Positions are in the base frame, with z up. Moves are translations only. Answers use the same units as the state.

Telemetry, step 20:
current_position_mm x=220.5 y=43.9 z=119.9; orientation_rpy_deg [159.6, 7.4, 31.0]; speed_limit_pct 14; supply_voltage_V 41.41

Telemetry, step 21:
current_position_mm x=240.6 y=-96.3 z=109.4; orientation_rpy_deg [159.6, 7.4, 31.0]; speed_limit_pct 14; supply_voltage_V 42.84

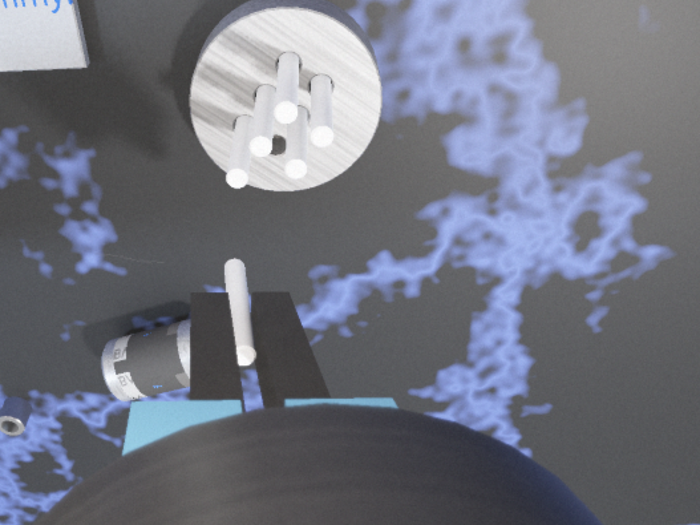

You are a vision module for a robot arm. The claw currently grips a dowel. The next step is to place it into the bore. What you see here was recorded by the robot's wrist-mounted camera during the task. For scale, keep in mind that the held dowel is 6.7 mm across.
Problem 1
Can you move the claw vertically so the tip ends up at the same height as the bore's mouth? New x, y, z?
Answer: x=240.6 y=-96.3 z=66.4
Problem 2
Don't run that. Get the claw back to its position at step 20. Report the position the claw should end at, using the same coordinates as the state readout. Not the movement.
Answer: x=220.5 y=43.9 z=119.9
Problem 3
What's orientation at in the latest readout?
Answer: [159.6, 7.4, 31.0]
